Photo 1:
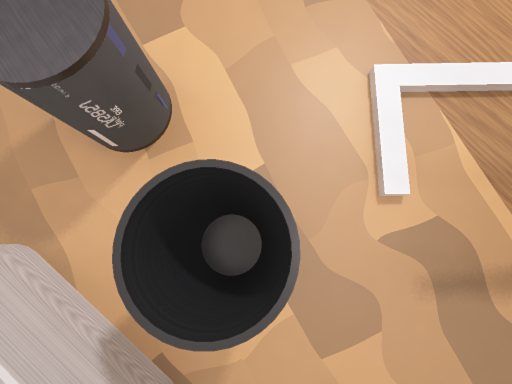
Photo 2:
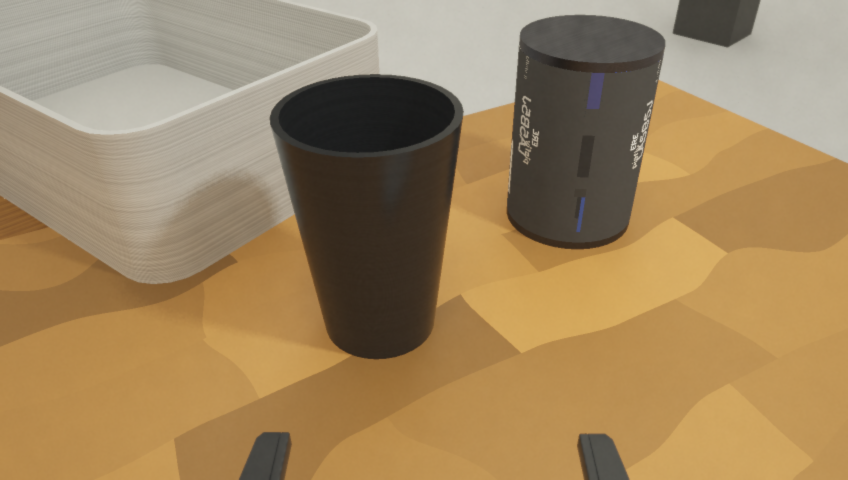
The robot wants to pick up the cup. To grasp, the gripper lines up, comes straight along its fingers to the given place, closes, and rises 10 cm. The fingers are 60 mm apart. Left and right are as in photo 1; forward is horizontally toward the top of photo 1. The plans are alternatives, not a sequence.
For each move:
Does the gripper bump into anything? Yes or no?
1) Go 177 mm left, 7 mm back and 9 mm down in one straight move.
Yes
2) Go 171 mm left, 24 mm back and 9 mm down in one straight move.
Yes
